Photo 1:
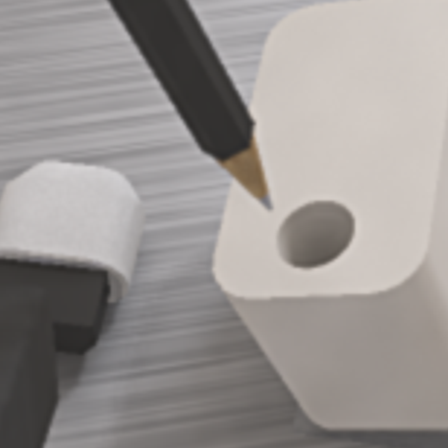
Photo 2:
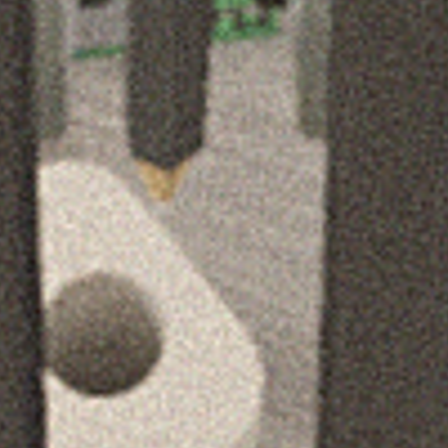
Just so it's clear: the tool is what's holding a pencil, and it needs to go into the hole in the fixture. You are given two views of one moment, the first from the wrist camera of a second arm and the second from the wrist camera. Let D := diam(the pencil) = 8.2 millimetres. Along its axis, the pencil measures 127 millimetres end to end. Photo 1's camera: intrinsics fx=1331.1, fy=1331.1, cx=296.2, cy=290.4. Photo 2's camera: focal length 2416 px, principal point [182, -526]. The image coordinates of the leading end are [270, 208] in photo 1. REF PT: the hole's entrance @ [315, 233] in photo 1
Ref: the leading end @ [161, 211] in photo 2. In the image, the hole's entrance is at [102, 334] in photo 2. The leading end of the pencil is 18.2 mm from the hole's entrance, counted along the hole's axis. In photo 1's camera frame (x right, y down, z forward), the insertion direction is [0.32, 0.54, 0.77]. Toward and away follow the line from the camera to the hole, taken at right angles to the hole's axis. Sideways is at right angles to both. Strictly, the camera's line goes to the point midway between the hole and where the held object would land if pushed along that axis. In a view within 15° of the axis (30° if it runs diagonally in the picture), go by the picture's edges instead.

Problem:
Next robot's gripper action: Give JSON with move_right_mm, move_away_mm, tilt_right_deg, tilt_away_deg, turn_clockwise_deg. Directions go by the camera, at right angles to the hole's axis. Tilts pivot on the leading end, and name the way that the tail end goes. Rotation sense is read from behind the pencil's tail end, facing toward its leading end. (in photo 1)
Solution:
{"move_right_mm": 4.0, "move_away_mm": 7.5, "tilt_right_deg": 0, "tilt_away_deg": 3, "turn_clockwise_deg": 0}
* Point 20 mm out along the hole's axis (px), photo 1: [272, 155]
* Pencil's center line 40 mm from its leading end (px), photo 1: [161, 23]
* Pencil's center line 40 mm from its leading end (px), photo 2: [168, 14]
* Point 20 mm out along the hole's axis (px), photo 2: [97, 263]
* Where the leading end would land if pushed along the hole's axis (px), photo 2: [162, 278]
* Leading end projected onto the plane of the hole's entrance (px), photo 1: [310, 278]
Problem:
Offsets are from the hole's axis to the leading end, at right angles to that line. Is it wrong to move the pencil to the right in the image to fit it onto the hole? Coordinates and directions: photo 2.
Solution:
Yes
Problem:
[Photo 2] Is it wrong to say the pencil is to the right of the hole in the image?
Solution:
No
